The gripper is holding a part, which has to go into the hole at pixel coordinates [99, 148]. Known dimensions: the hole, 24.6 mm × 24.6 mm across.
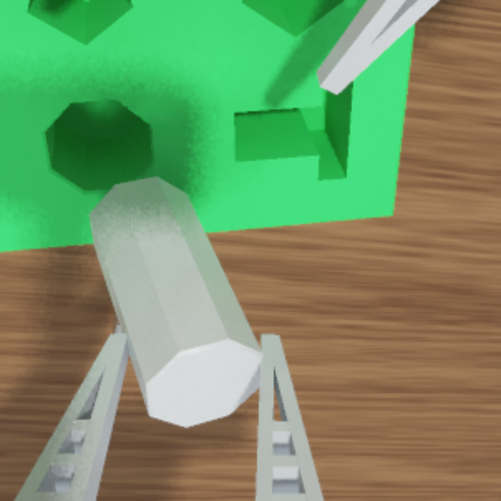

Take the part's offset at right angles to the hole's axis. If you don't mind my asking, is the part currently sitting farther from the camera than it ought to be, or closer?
farther
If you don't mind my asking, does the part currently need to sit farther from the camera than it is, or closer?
closer
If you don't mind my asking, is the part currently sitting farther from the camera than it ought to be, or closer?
farther
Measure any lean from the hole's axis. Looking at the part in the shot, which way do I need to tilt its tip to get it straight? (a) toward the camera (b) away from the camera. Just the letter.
b
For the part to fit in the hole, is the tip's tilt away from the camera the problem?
No
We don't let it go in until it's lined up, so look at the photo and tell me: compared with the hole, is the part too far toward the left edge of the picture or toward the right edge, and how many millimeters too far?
Toward the right edge, 8.8 mm
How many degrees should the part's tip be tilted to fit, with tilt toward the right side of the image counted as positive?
12°
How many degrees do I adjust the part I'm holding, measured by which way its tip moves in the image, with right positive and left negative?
12°
